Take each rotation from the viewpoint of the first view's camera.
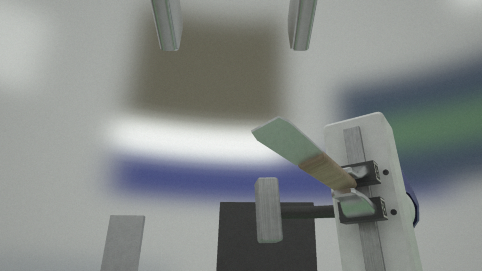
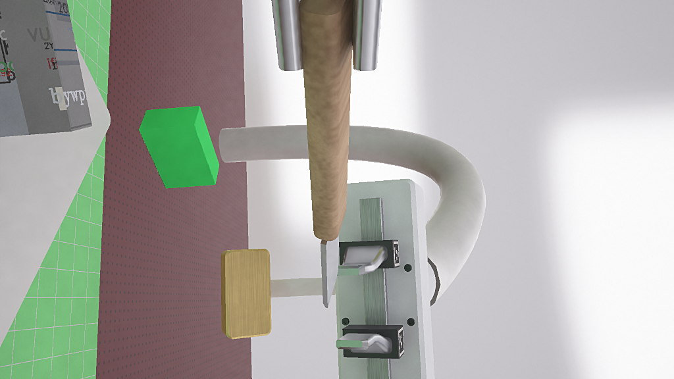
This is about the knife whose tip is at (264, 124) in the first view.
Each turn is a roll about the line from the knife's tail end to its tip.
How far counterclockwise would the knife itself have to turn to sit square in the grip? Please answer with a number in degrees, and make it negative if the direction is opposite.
-15
